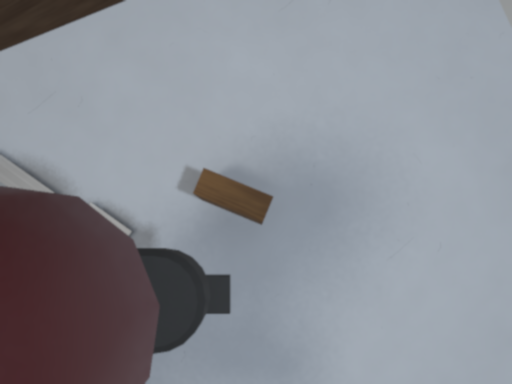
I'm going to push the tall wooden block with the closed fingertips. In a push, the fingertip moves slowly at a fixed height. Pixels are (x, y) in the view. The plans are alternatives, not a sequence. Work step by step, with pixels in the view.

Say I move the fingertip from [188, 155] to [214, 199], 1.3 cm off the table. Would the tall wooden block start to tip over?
Center of mass: [234, 198]
The push is 1.3 cm up, and the edge of the base is 2.7 cm past the center of mass.
Tipping takes table friction over about 2.1, and most tables have less.
Answer: No

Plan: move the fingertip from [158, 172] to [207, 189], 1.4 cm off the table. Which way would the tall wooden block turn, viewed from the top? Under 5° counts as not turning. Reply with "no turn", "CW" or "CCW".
Center of mass: [234, 198]
The line of the push goes through the center of mass.
That leaves almost no lever to turn it.
Answer: no turn

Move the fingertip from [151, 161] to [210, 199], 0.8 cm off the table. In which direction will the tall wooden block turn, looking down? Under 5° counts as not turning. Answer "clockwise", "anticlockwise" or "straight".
Center of mass: [234, 198]
Looking along the push, its line passes 1.0 cm right of the center of mass.
Pushing on the right turns it counterclockwise.
Answer: anticlockwise
